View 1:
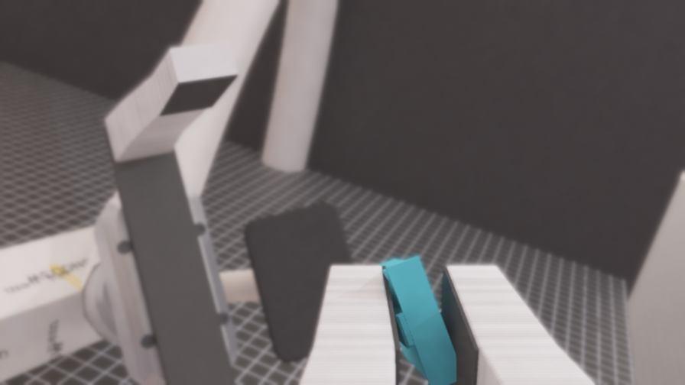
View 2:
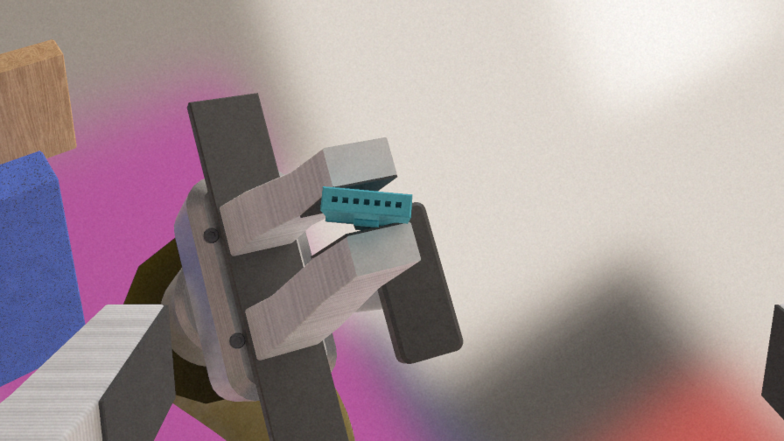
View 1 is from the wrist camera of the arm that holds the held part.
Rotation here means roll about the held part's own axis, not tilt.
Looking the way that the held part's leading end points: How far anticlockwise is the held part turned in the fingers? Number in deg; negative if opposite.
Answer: +20
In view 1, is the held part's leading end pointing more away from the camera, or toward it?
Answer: Away
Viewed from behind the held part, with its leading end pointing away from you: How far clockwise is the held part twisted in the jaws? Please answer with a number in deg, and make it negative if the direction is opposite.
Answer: -20
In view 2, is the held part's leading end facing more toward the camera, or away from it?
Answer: Toward
